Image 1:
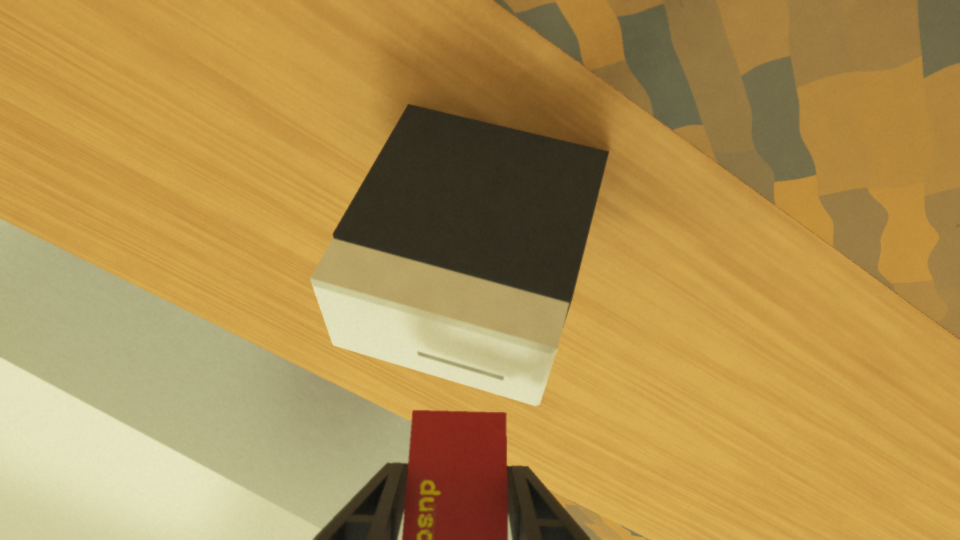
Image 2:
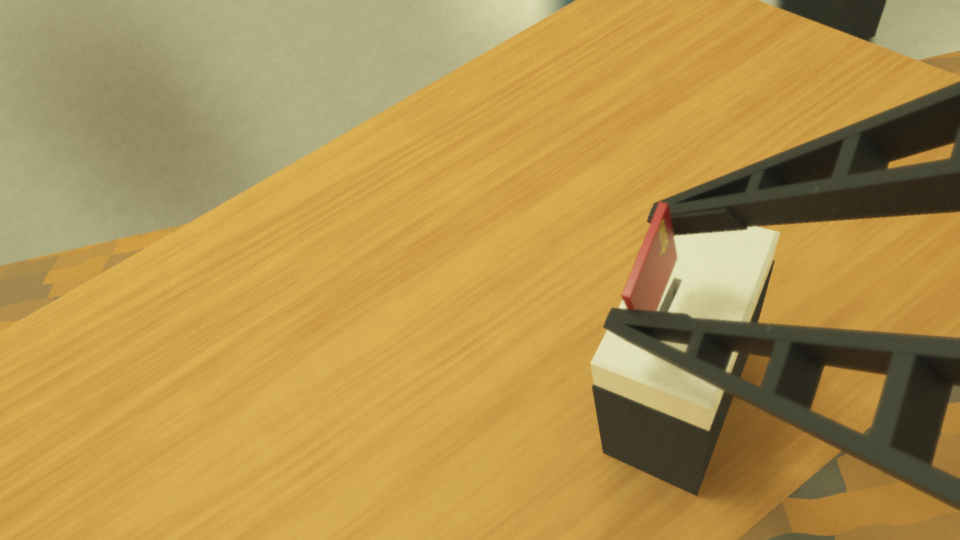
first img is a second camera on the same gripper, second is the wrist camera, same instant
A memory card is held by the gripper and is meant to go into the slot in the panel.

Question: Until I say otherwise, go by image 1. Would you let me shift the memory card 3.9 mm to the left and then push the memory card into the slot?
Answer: No. Tilt the memory card's rear end 16° to the left, pivoting on its leading end. Then make that move, and slide it straight in.
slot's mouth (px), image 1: (460, 365)
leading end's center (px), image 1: (459, 412)
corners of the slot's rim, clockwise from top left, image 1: (417, 350), (504, 376), (503, 380), (417, 355)
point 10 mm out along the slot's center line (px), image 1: (448, 399)
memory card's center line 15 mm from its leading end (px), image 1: (457, 471)
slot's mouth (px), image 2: (663, 310)
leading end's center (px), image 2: (658, 296)
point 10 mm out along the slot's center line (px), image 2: (664, 290)
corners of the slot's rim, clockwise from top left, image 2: (673, 277), (682, 279), (652, 346), (643, 342)
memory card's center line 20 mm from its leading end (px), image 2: (650, 268)
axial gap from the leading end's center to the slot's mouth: 12.4 mm
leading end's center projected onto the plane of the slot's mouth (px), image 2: (658, 320)
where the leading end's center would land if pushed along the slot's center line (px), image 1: (473, 370)

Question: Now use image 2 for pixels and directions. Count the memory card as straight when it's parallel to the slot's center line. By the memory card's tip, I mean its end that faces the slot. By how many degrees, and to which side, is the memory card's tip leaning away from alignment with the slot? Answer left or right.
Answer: 6 degrees, right

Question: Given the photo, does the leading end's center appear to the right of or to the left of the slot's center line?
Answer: left

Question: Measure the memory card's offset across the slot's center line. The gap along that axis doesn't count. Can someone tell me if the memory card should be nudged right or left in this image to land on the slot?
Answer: It should be nudged right.
